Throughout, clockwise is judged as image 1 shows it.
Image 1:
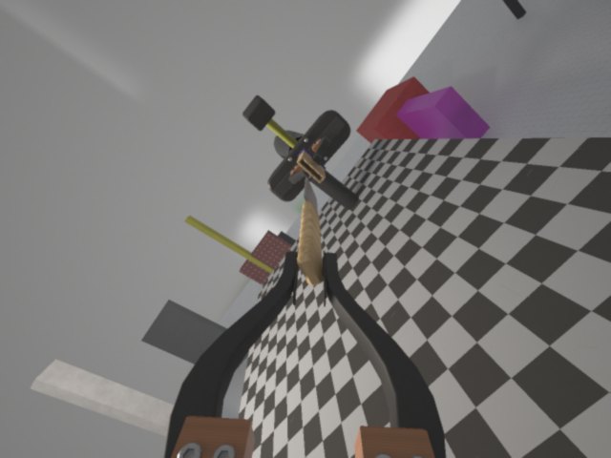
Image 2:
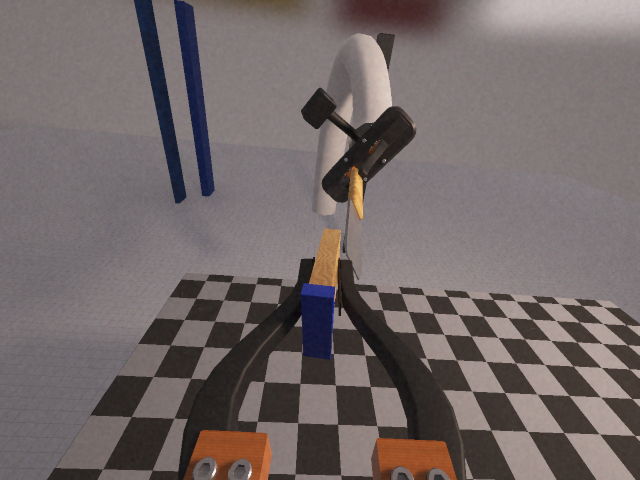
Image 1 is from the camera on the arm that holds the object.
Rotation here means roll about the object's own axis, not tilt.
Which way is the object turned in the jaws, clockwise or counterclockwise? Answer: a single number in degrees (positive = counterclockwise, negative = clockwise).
25

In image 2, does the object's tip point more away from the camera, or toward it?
toward

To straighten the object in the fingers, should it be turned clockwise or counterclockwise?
clockwise
